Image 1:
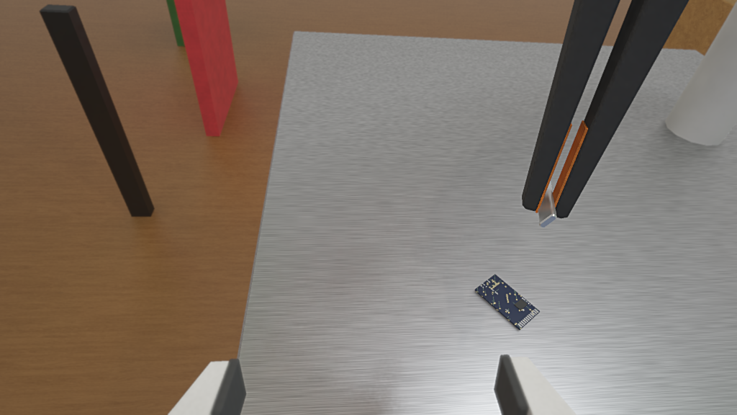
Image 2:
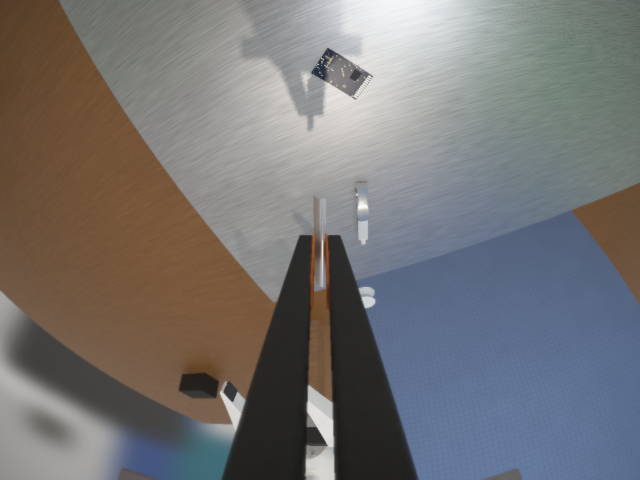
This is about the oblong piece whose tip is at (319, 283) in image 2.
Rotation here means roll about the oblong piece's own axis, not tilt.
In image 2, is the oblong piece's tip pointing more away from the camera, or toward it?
away

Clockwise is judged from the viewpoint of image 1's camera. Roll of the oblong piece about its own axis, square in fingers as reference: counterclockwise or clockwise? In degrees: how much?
30 deg clockwise
